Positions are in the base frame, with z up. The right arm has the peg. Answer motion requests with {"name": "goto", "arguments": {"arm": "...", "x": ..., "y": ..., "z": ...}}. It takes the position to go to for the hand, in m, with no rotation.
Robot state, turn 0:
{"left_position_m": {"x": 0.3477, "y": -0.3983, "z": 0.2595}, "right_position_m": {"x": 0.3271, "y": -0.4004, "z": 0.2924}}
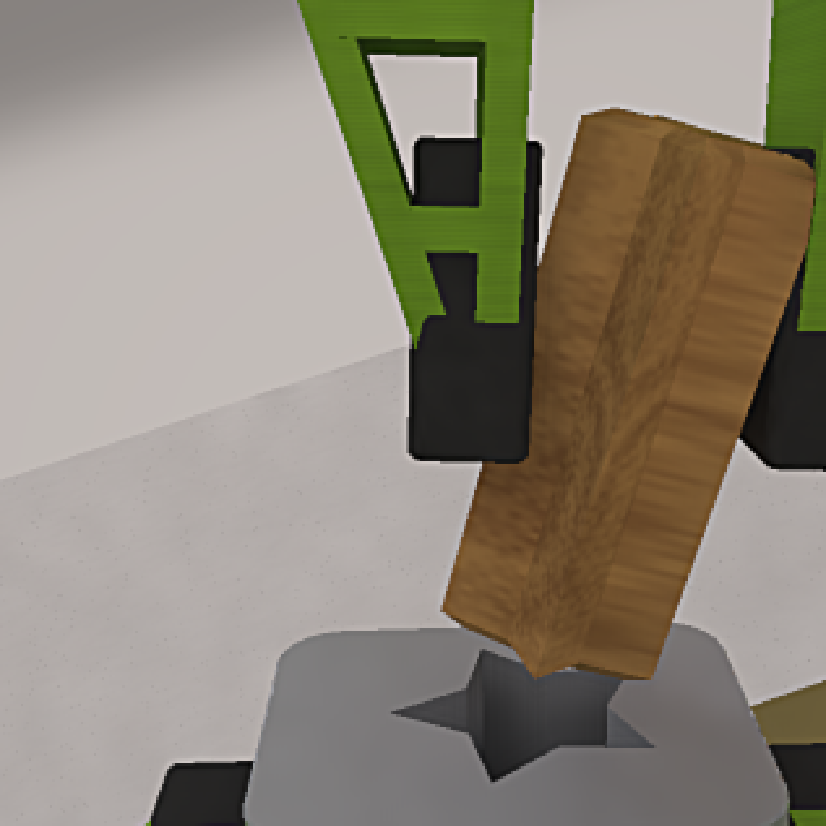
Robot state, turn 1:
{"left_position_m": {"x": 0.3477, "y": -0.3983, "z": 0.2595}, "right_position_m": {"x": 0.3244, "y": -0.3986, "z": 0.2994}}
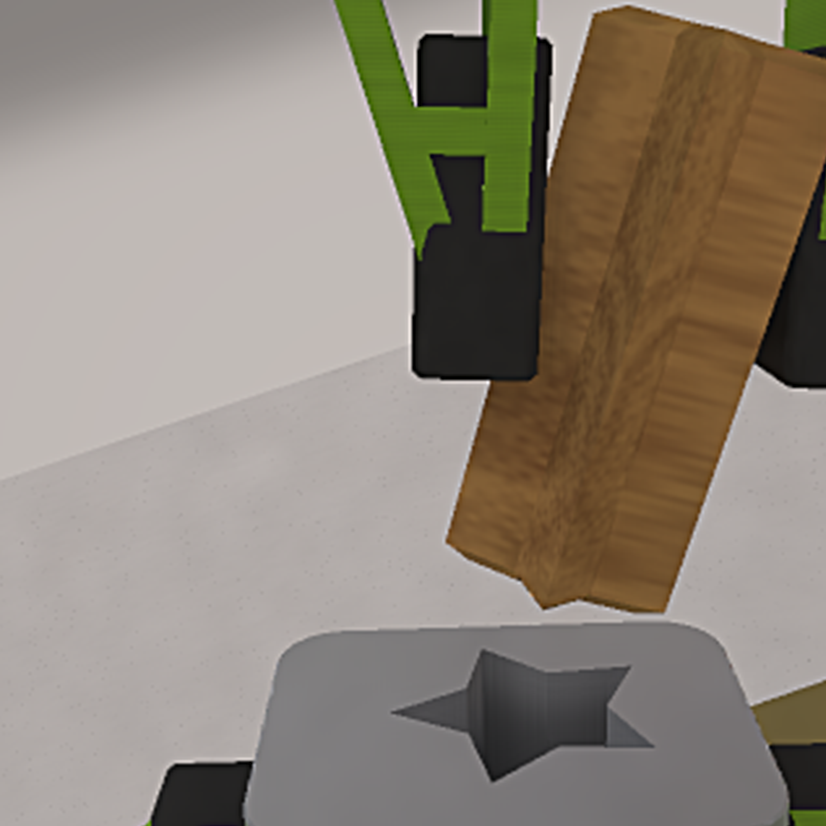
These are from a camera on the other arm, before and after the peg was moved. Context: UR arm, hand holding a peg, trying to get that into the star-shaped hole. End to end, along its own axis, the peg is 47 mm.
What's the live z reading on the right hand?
0.2994 m
